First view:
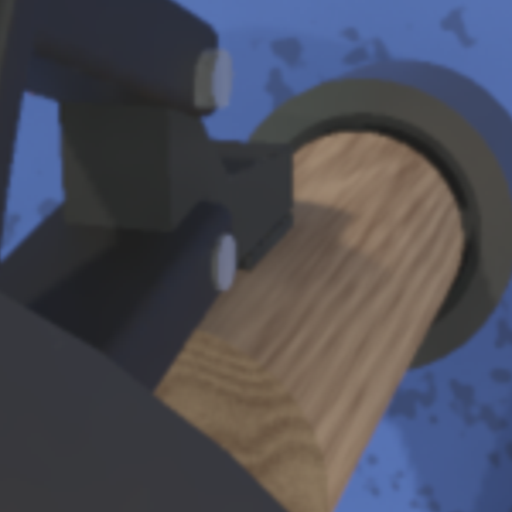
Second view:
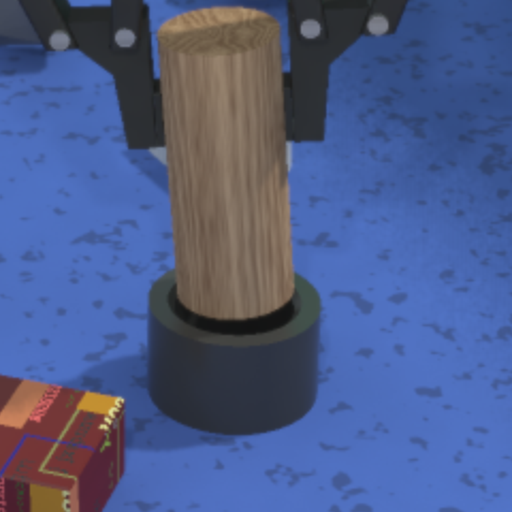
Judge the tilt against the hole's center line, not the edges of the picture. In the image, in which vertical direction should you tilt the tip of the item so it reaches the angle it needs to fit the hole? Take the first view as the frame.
Down
